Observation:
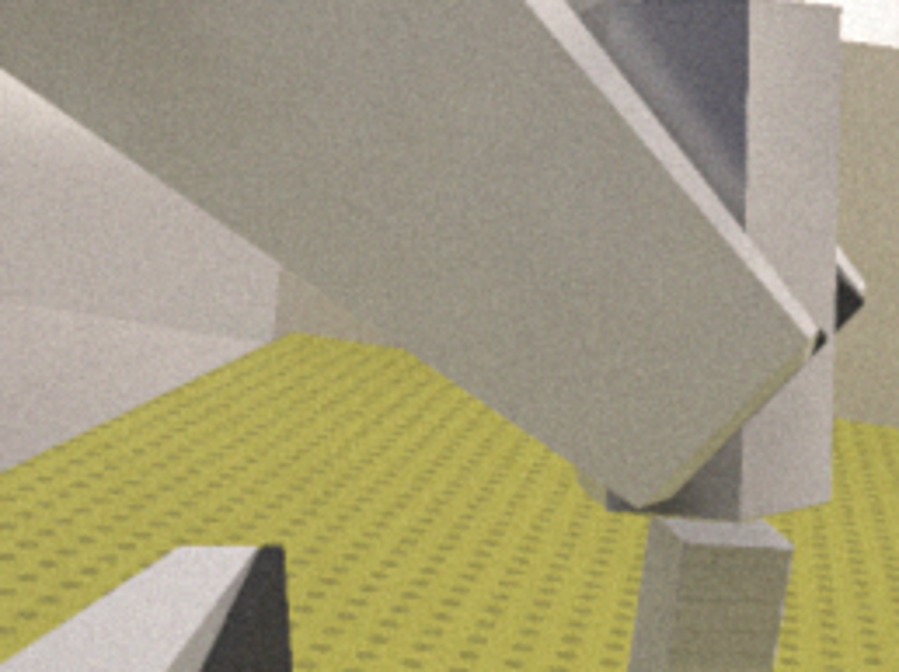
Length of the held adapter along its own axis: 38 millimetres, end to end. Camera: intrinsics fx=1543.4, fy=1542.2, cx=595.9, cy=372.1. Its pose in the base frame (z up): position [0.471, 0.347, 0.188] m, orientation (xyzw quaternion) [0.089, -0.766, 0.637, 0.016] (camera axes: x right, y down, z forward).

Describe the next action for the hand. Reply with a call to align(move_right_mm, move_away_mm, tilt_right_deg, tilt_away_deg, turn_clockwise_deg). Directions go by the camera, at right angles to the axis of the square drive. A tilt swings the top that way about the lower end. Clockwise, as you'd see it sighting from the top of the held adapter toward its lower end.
align(2.1, 4.2, 8, -3, -33)
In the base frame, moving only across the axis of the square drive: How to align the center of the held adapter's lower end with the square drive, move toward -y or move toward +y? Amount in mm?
-y, 4.2 mm
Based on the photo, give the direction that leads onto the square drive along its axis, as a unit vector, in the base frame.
[0.00, 0.00, -1.00]
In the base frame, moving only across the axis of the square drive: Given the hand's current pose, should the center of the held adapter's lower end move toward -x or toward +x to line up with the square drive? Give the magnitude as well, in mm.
-x, 2.1 mm
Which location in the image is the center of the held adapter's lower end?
[700, 496]
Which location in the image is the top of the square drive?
[721, 527]
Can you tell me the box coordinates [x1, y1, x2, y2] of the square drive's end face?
[649, 506, 797, 548]
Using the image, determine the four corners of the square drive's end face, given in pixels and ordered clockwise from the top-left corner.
[649, 506], [754, 512], [797, 548], [685, 543]
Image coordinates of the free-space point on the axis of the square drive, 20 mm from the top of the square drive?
[760, 286]
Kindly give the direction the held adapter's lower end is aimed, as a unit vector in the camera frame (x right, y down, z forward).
[-0.01, 0.99, 0.13]
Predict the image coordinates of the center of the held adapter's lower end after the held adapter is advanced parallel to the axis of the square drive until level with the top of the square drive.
[694, 537]
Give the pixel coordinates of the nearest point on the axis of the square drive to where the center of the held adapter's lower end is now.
[728, 487]
